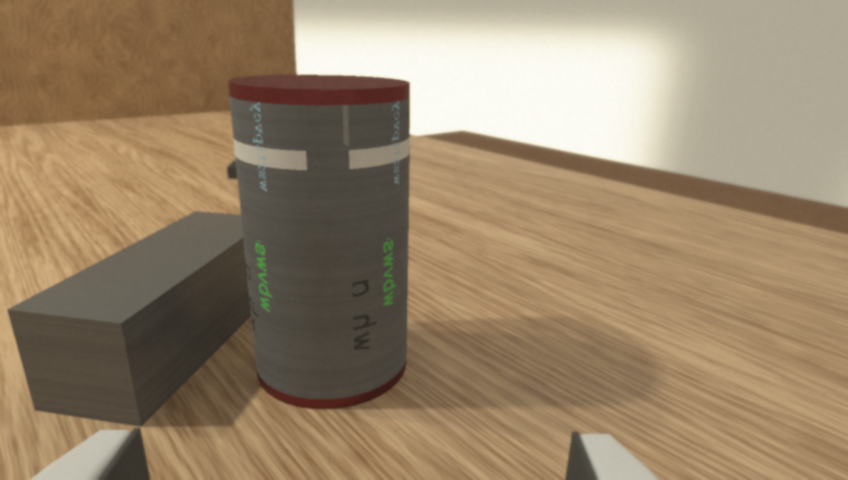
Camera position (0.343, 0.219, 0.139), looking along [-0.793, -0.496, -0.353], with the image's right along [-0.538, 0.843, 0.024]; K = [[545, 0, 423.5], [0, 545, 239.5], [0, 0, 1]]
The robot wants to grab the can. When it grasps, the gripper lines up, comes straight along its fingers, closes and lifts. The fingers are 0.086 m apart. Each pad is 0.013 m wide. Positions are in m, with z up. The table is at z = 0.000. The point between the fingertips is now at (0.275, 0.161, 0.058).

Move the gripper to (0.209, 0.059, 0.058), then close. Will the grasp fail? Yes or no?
Yes

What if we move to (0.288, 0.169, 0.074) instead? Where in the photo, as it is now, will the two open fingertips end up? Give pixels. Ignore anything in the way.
(82, 444) and (600, 448)

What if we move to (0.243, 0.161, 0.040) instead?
(270, 436) and (598, 438)

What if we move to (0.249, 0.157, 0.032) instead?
(244, 468) and (573, 470)

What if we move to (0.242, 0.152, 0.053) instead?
(244, 380) and (570, 384)

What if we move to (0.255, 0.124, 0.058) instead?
(134, 352) and (458, 356)
